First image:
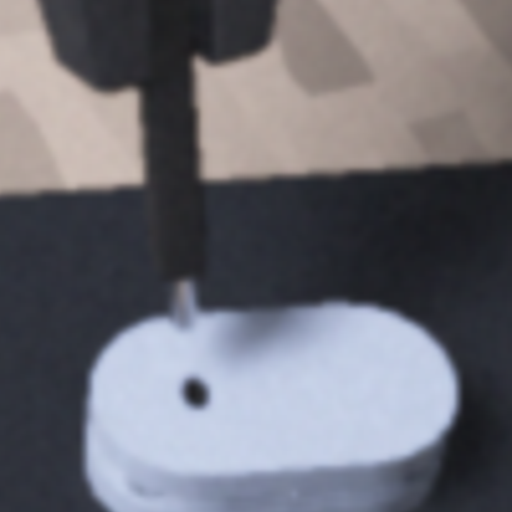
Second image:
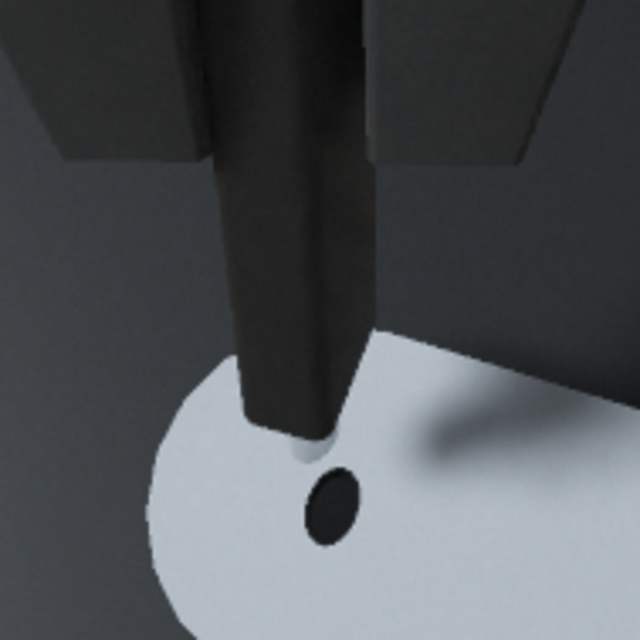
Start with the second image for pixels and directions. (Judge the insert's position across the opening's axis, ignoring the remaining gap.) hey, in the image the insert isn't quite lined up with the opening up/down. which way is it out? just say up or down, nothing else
up
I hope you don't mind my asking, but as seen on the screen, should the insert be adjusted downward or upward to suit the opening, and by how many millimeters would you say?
Downward, 3.2 mm
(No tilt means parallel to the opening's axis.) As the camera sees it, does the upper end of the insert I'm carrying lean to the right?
Yes
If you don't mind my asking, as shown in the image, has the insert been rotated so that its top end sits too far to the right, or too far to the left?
Its top end sits 1.8° too far to the right.
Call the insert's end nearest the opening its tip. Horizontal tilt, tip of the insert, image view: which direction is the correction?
Right
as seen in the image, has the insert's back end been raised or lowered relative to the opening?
it's been raised.
